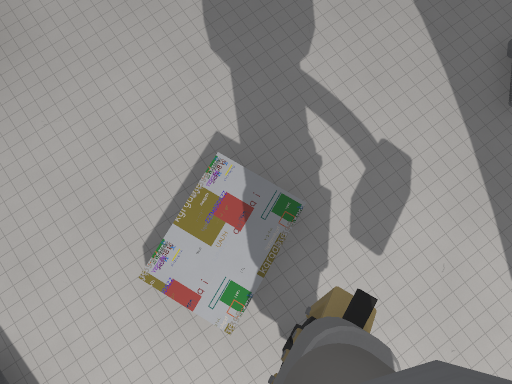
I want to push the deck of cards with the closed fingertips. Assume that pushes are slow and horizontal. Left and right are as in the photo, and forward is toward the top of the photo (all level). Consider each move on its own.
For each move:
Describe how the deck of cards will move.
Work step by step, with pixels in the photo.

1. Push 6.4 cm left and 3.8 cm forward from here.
Center of mass: (225, 240)
Path: (302, 344) to (203, 283)
Looking along the push, its line passes 3.1 cm left of the center of mass.
Pushing on the left turns it clockwise.
Answer: It slides, and turns clockwise by about 30° (seen from above).

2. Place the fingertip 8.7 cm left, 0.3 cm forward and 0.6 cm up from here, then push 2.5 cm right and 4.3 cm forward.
Center of mass: (225, 240)
Path: (163, 342) to (205, 271)
The line of the push goes through the center of mass.
That leaves almost no lever to turn it.
Answer: It slides along with almost no turn.

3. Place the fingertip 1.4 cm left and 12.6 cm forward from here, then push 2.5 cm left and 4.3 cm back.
Center of mass: (225, 240)
Path: (278, 154) to (241, 215)
The line of the push goes through the center of mass.
That leaves almost no lever to turn it.
Answer: It slides along with almost no turn.
